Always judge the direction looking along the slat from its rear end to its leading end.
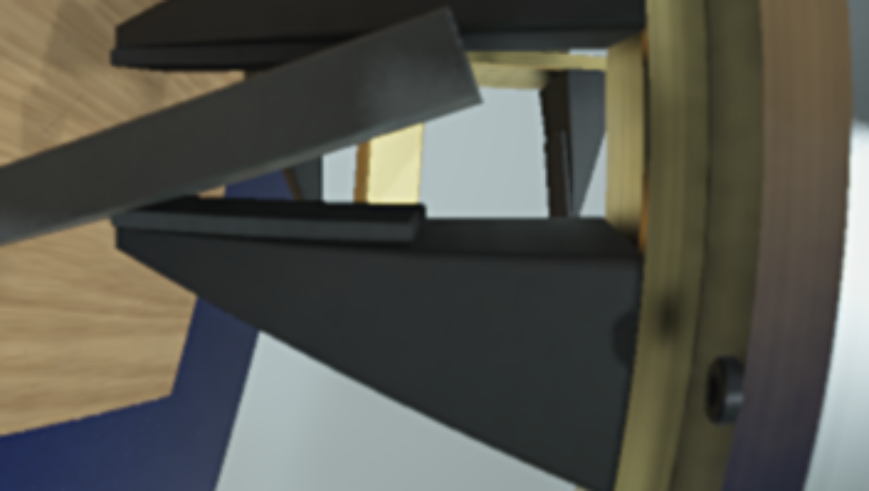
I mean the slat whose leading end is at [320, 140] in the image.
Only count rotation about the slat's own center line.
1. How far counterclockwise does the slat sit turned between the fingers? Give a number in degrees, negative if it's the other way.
18
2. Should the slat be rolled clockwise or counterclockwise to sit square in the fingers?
Clockwise
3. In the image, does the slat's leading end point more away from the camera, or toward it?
Away
